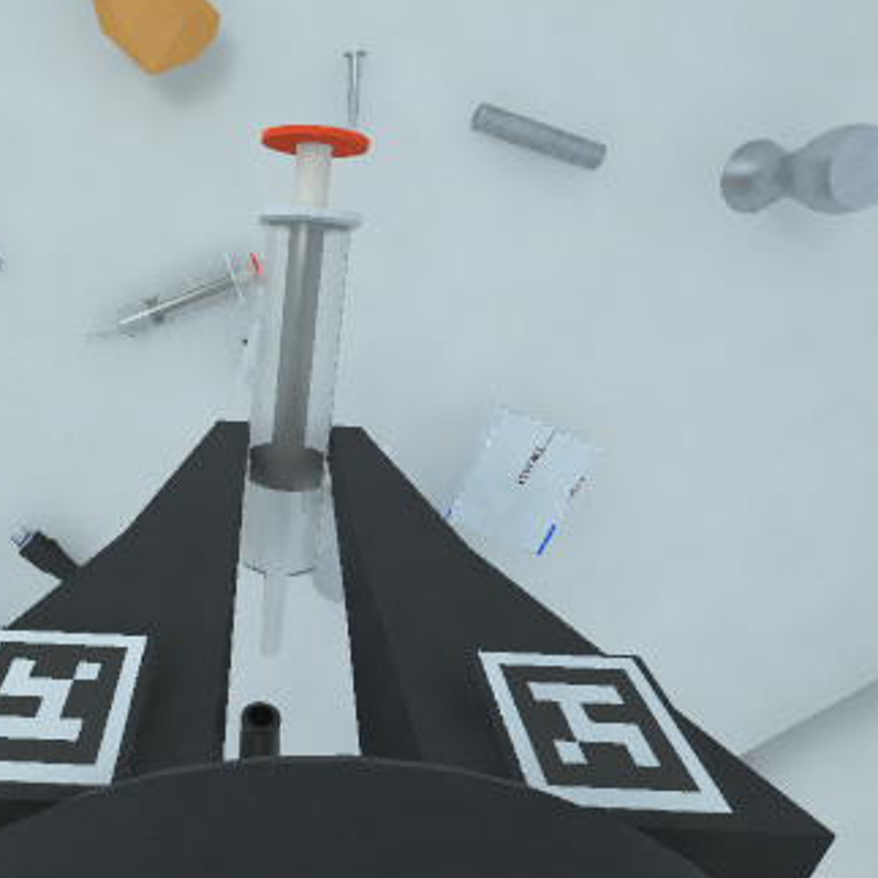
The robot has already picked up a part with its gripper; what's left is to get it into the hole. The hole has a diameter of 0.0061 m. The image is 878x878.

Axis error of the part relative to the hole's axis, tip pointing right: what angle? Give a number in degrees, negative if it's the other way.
-1
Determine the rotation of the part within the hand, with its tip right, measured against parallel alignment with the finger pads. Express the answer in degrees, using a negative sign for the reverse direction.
-2
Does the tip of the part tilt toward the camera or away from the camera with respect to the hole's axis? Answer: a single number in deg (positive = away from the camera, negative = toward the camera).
-10
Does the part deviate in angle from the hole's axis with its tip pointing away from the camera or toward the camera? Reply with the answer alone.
toward
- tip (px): [269, 651]
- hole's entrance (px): [260, 716]
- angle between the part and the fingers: 104°
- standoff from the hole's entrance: 18 mm
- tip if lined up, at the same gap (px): [264, 653]
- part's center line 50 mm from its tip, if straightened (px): [282, 449]
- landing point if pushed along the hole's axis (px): [265, 714]
